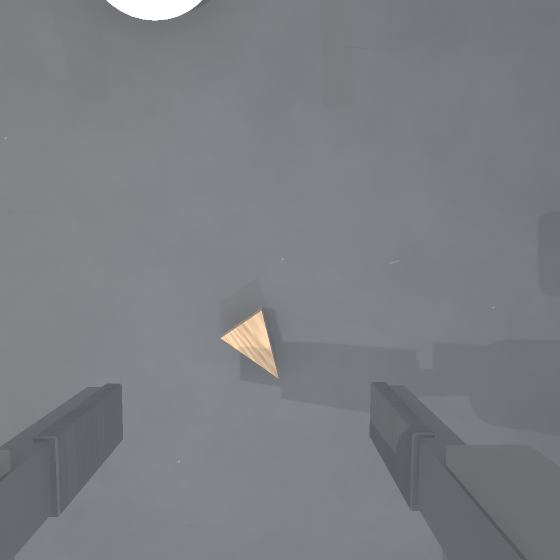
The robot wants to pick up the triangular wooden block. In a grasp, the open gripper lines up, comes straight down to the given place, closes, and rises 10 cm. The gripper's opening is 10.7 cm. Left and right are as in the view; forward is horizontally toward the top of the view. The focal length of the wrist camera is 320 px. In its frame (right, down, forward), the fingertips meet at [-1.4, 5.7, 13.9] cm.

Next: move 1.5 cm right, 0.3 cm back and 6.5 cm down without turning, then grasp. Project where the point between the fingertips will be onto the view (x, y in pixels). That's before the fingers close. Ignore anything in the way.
[278, 368]

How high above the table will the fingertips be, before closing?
2.3 cm

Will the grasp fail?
Yes.

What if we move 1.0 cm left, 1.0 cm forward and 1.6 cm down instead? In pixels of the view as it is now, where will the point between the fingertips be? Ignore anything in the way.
[228, 375]

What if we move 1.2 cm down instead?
[249, 398]

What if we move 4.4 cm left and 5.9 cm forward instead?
[141, 275]

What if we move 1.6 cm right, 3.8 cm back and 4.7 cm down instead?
[281, 436]
